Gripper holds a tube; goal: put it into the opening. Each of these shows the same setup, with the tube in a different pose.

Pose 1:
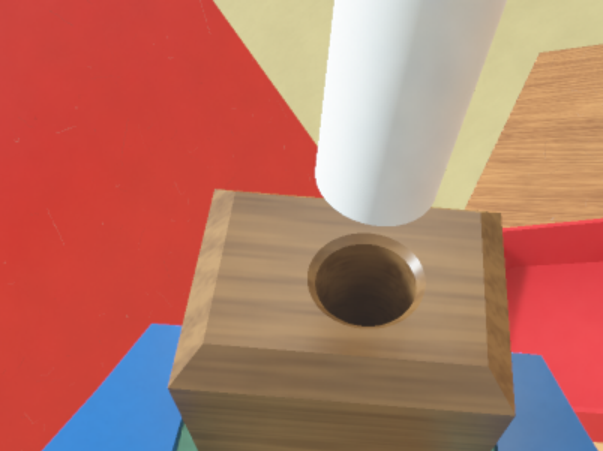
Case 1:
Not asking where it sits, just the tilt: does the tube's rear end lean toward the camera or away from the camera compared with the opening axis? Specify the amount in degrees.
0°
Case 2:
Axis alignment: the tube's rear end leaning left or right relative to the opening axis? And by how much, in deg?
Right, 5°
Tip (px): [377, 178]
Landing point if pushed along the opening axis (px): [365, 279]

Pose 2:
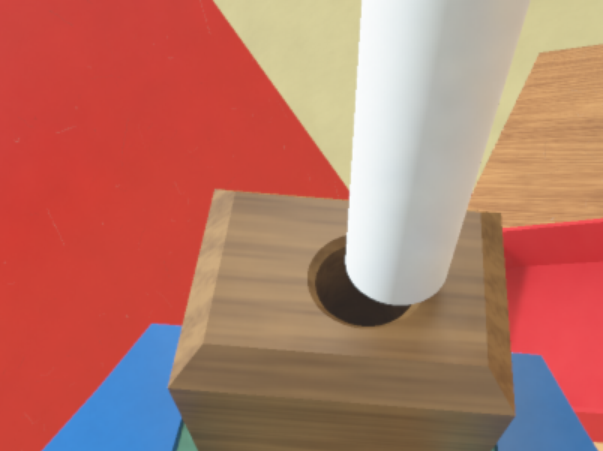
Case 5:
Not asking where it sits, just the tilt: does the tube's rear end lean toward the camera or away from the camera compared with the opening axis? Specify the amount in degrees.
0°
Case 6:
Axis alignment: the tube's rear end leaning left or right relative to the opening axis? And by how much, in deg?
0°
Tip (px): [397, 262]
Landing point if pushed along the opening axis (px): [394, 277]

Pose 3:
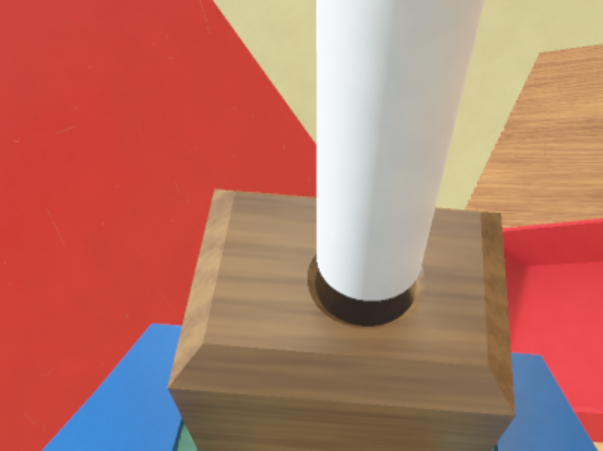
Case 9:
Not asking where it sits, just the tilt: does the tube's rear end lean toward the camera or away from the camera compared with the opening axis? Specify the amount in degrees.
0°
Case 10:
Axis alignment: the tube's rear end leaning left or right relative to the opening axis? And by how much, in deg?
0°
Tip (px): [369, 257]
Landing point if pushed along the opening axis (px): [366, 278]

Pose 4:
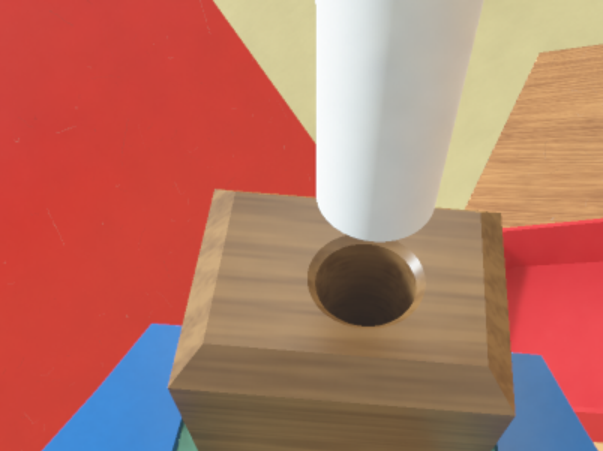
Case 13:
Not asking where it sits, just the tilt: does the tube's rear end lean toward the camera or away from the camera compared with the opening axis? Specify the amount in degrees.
0°
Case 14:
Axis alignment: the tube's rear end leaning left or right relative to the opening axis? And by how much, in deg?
0°
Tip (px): [376, 195]
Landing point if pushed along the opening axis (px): [366, 278]

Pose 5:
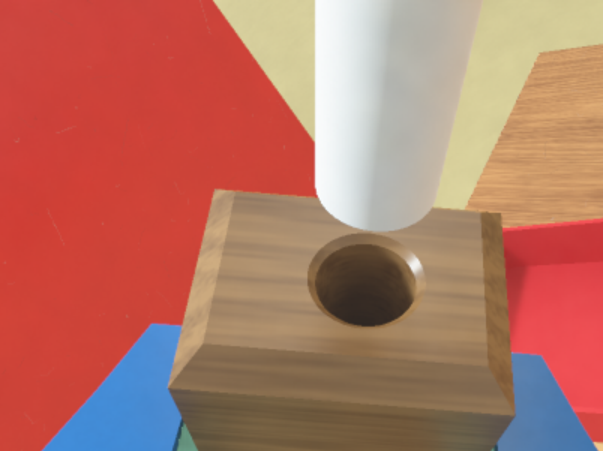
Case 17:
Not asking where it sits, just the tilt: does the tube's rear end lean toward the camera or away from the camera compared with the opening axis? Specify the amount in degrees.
0°
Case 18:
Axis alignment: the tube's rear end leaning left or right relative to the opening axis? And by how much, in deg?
0°
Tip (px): [376, 184]
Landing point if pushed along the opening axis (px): [366, 278]

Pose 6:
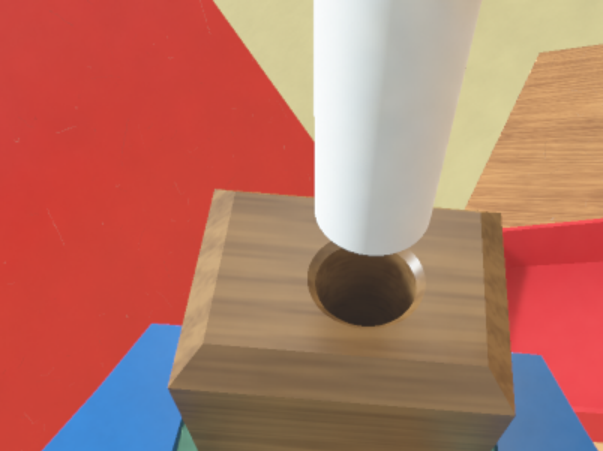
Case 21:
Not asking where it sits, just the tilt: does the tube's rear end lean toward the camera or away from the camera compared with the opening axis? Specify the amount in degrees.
0°
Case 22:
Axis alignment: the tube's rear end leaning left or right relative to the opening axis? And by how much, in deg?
0°
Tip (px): [372, 209]
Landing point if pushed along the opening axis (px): [365, 278]

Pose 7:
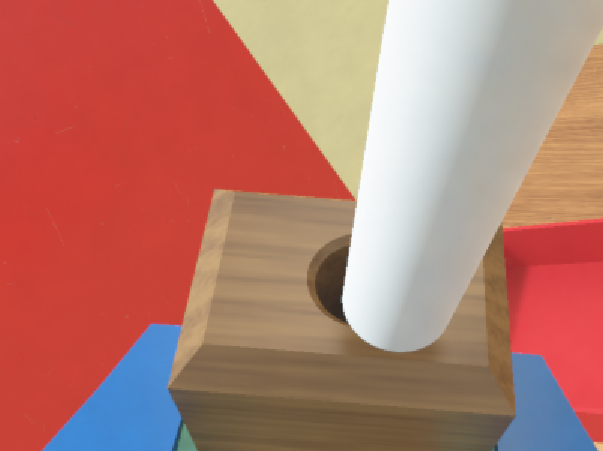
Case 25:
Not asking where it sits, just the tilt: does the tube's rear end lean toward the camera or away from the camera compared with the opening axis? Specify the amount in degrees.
Toward, 5°
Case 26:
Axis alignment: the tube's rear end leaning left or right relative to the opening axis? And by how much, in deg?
Right, 3°
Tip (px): [397, 302]
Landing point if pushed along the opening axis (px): [393, 322]

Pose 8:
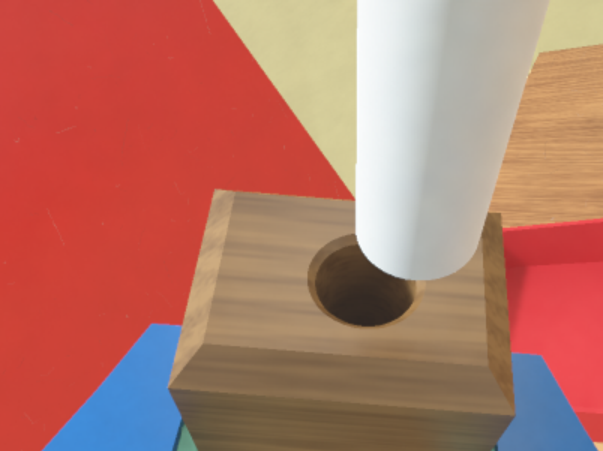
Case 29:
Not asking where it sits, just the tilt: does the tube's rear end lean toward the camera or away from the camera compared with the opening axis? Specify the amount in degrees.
Toward, 3°
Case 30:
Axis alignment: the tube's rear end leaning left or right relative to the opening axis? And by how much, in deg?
Left, 3°
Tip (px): [417, 229]
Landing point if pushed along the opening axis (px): [400, 309]
